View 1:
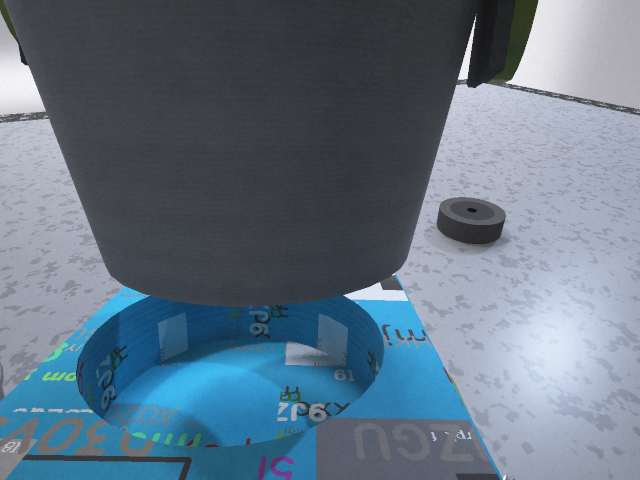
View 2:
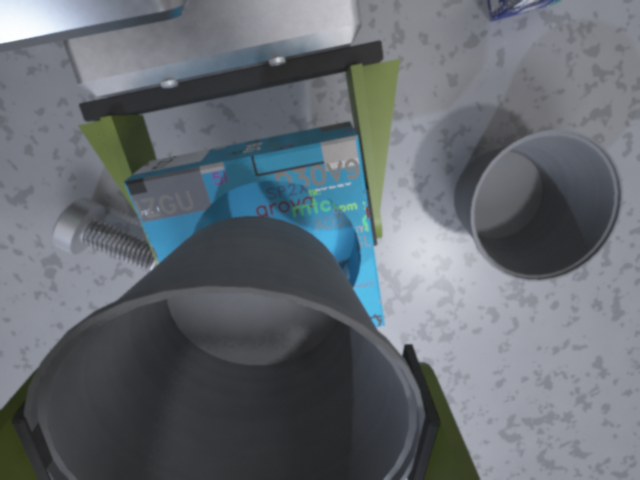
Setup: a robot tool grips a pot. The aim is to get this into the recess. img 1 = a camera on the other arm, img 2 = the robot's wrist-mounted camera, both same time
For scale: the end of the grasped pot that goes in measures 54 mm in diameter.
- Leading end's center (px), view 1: [264, 241]
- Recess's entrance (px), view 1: [241, 332]
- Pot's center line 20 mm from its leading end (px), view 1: [261, 133]
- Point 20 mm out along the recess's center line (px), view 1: [238, 240]
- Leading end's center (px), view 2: [256, 298]
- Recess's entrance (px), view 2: [276, 262]
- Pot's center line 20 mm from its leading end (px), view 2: [249, 343]
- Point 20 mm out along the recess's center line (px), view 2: [272, 295]
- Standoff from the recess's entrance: 20.1 mm
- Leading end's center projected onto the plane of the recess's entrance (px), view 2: [262, 264]
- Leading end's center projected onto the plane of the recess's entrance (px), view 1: [264, 333]
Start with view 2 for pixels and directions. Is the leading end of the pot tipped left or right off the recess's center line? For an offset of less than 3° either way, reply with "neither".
neither
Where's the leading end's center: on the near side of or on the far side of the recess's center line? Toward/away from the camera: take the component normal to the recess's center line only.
Far side
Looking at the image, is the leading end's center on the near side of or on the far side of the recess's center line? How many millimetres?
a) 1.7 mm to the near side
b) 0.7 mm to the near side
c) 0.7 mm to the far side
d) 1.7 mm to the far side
d
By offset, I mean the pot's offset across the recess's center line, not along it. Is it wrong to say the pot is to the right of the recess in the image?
Yes
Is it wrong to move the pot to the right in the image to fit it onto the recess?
No
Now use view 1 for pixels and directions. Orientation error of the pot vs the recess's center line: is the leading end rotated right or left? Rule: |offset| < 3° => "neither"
neither
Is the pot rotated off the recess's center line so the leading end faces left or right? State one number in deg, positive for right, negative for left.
+1.2
